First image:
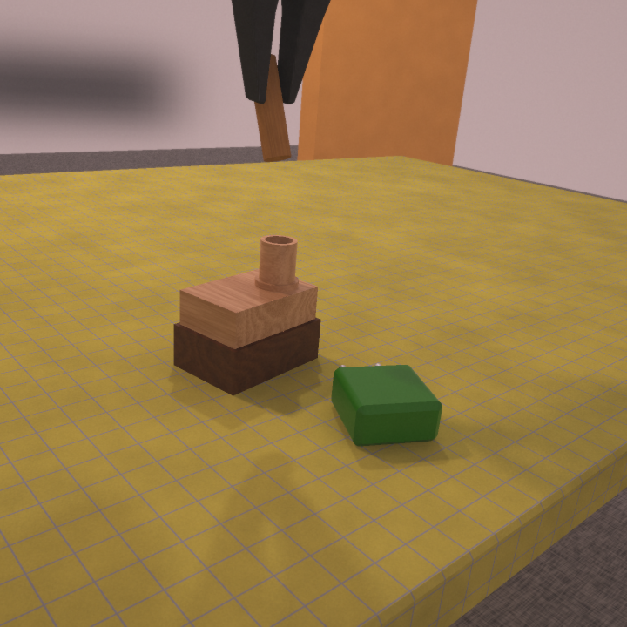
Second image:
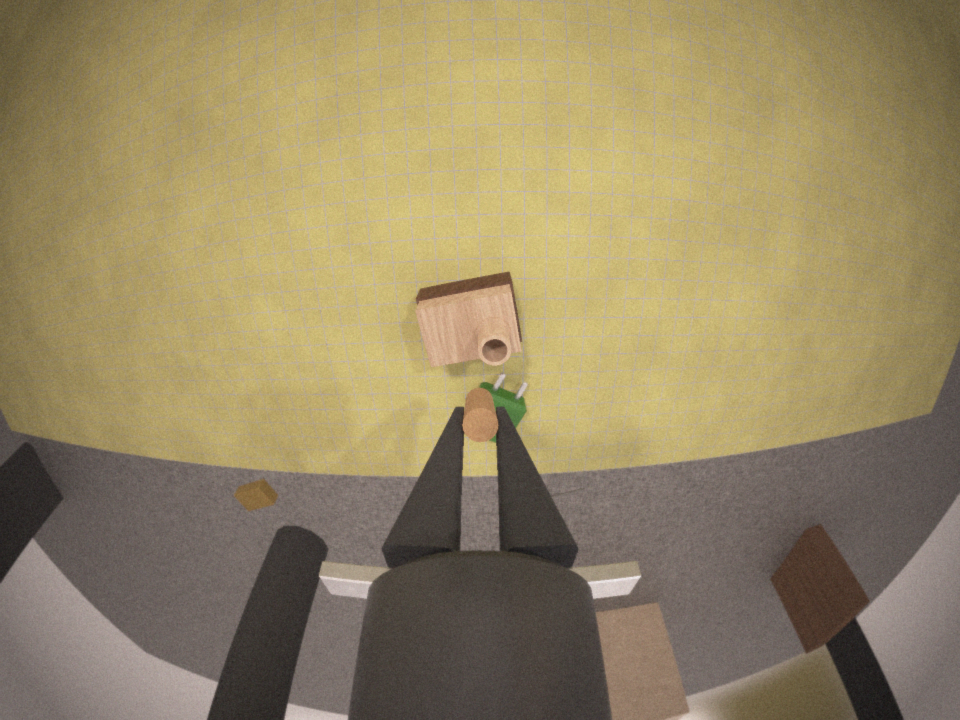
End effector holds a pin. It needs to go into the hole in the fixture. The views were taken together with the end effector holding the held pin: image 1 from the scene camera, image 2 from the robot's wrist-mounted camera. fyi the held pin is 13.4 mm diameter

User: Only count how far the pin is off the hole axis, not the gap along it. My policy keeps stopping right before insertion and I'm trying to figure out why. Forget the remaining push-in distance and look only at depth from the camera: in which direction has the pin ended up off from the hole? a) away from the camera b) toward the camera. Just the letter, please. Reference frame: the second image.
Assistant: a

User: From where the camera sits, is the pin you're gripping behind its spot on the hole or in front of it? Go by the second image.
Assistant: Behind

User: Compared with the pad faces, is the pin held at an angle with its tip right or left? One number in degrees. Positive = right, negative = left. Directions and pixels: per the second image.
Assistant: -1

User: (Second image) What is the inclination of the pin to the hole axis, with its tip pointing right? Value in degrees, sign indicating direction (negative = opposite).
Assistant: -1

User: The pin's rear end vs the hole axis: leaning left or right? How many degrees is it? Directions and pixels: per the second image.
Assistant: right, 1 degree

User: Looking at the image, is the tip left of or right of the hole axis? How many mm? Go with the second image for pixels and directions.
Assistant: left, 9.3 mm

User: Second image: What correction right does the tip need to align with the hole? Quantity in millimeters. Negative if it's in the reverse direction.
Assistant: 9.3

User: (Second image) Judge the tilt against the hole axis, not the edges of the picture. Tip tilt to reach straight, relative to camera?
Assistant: 22° toward the camera.
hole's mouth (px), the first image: (279, 239)
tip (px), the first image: (277, 158)
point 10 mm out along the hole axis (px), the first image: (280, 220)
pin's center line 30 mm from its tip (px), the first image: (267, 95)
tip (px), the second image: (479, 401)
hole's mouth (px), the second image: (494, 350)
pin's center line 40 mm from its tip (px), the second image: (480, 420)
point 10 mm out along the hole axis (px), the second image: (495, 358)
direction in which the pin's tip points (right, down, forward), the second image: [-0.01, -0.09, 1.00]
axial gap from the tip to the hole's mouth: 42.6 mm
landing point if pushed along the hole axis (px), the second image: (479, 361)
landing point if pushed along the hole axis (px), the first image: (272, 245)
